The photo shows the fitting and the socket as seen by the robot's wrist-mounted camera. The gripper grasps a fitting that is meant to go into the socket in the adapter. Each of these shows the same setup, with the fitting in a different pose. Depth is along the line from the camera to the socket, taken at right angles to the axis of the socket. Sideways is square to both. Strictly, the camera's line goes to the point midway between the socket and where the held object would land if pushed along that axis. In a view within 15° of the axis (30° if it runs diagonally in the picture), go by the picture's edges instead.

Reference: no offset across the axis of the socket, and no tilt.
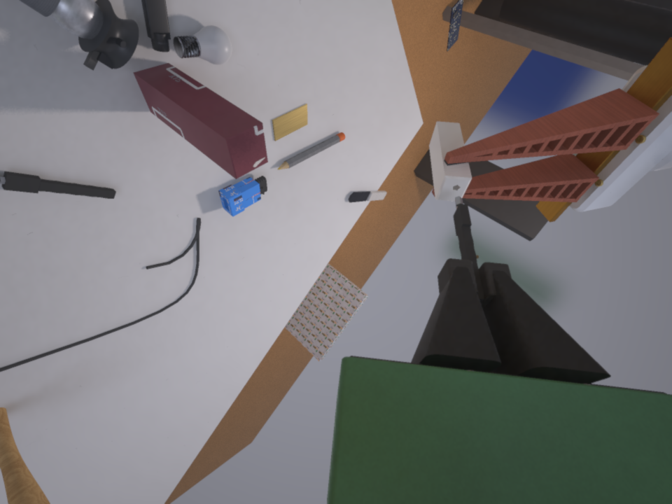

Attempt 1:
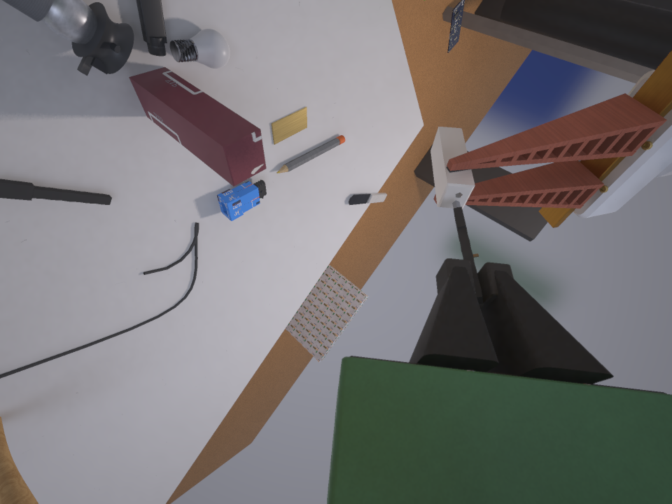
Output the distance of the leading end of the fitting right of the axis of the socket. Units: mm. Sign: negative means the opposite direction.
-2.1
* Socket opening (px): (458, 195)

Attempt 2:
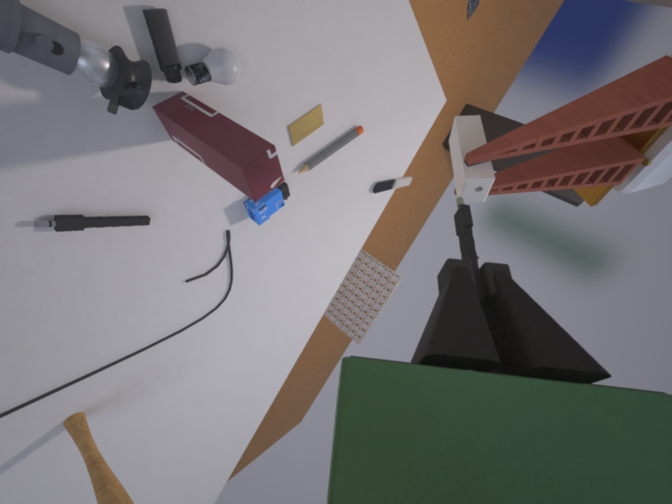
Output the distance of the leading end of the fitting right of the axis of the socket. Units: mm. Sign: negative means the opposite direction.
-10.4
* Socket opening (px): (478, 189)

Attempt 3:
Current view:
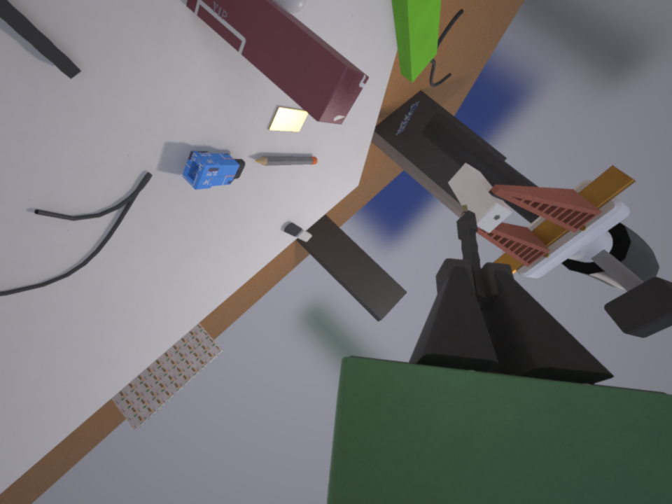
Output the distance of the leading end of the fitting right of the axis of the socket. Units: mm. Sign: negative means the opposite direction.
-11.6
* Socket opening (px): (496, 217)

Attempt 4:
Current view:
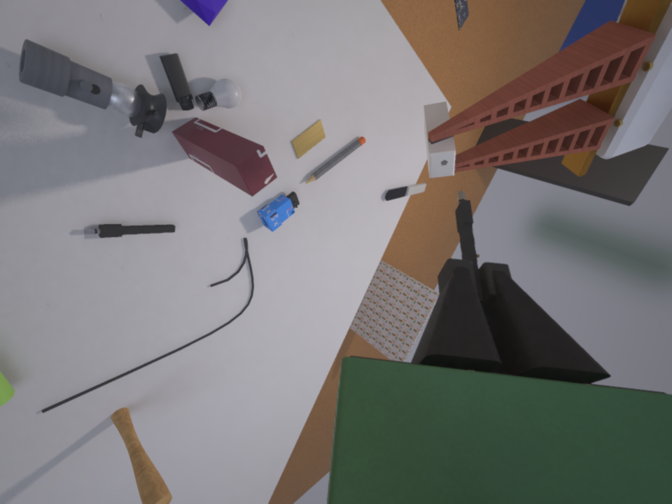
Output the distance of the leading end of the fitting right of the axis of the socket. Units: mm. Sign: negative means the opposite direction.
6.0
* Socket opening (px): (444, 162)

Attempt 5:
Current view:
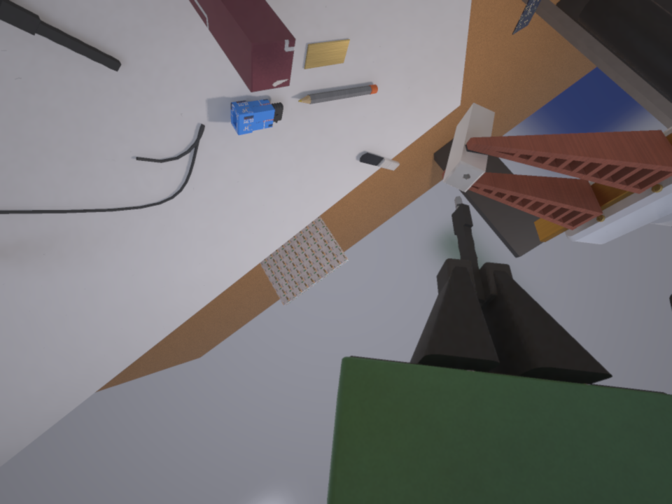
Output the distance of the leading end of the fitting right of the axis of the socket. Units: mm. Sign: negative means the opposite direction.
-2.2
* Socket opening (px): (466, 176)

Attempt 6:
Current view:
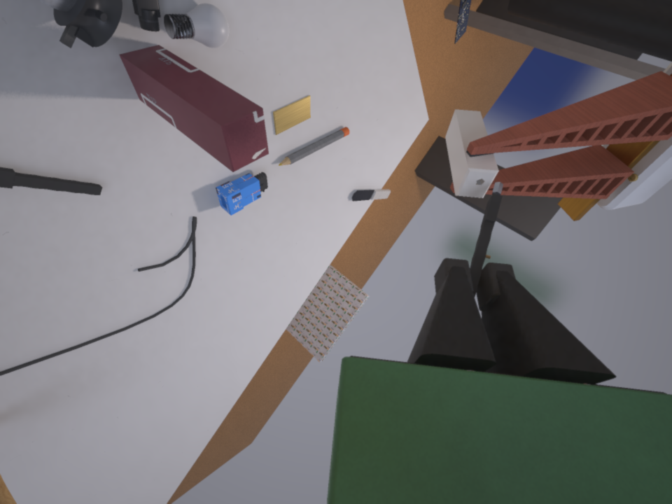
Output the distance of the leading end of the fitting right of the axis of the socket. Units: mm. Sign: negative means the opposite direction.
8.0
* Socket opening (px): (480, 182)

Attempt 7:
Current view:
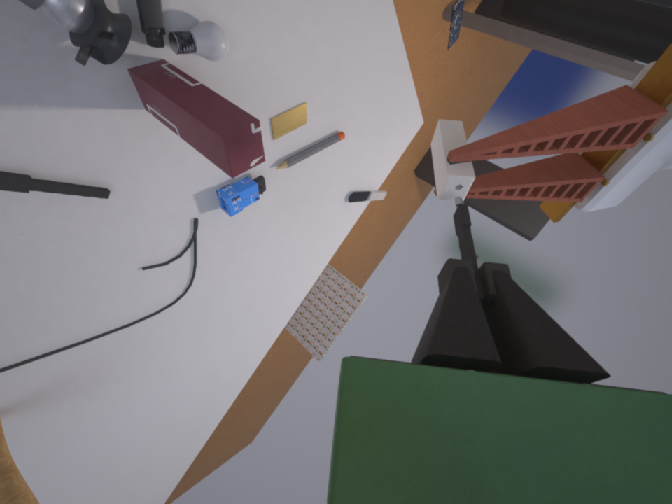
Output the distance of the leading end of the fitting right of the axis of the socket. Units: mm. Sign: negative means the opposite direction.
-1.5
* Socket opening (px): (459, 187)
